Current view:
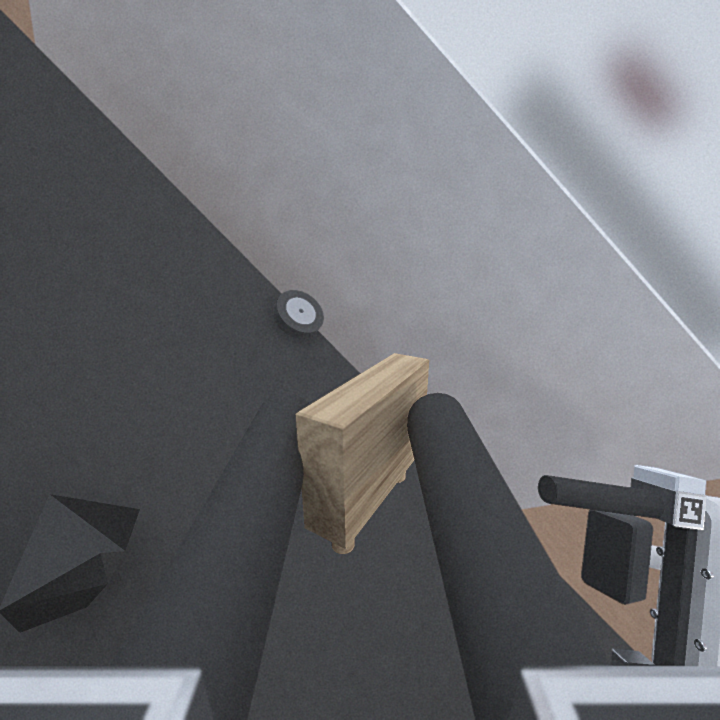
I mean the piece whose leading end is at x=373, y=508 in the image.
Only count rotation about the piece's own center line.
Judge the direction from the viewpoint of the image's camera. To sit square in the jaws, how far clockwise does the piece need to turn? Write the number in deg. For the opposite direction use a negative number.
-31

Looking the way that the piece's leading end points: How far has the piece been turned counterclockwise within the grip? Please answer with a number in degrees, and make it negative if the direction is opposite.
-31

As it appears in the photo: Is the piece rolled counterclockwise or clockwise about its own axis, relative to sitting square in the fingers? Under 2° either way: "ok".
clockwise

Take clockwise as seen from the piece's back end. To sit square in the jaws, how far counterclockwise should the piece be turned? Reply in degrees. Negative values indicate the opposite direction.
+31
